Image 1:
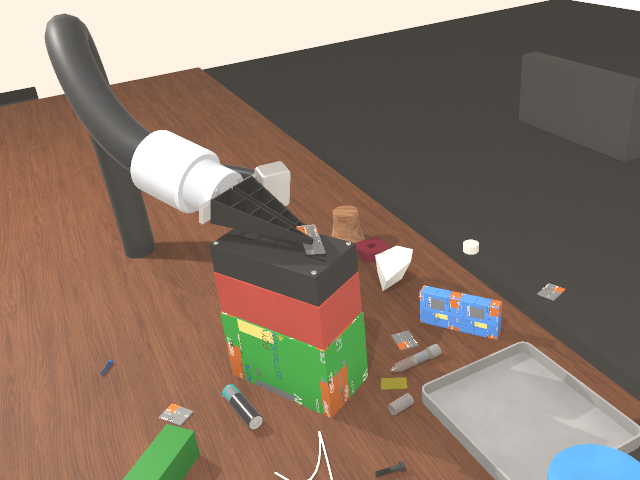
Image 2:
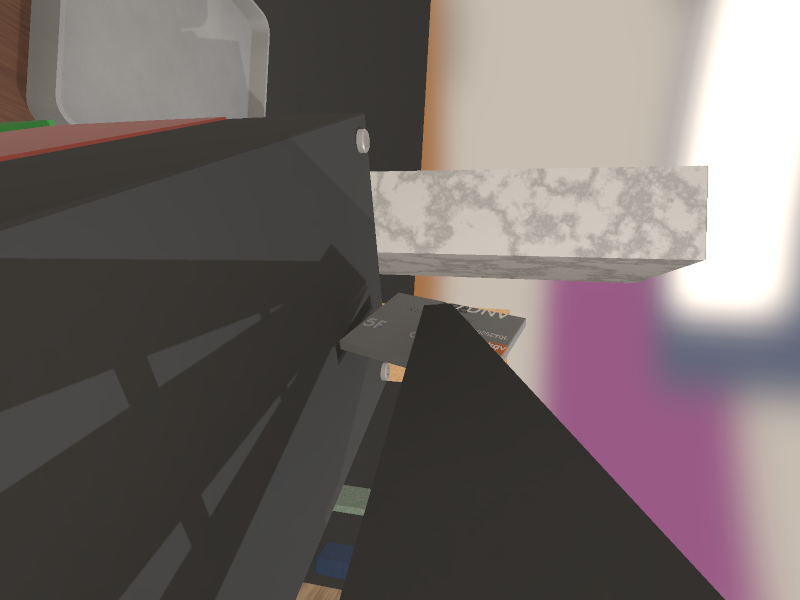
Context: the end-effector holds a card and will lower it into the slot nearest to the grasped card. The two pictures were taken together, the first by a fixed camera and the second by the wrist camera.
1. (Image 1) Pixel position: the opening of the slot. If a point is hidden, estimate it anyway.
(315, 257)
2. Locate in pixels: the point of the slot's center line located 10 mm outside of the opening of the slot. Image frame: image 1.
(314, 249)
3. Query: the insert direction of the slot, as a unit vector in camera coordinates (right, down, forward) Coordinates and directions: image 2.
[-0.97, -0.05, 0.22]
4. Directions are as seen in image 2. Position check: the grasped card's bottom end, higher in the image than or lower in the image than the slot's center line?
higher
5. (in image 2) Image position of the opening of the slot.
(356, 324)
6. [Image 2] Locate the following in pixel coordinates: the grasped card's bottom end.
(371, 318)
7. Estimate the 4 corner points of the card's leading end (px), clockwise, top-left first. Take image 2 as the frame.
(338, 340), (398, 292), (398, 299), (340, 348)
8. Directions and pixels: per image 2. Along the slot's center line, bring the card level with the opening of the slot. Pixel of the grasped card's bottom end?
(356, 317)
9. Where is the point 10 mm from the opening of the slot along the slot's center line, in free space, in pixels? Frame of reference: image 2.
(398, 327)
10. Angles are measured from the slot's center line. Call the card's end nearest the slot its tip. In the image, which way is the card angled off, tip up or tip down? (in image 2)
Tip up
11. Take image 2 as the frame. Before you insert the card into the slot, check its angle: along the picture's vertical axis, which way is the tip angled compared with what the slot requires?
Up
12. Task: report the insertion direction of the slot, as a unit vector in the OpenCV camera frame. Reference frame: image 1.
[0.09, 0.87, 0.48]
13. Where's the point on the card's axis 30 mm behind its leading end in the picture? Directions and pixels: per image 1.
(306, 227)
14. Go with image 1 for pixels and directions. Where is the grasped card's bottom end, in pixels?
(316, 253)
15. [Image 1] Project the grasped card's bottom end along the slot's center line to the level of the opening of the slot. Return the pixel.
(316, 256)
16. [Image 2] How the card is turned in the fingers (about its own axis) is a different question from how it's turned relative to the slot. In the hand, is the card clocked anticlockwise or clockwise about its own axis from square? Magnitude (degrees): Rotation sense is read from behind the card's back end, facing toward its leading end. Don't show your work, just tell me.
0°
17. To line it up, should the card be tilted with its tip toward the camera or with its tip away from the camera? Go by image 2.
Tilt it 15° with its tip toward the camera.
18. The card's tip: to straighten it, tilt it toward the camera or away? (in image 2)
Toward, by 15°.
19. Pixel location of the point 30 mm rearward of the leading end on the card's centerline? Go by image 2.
(497, 348)
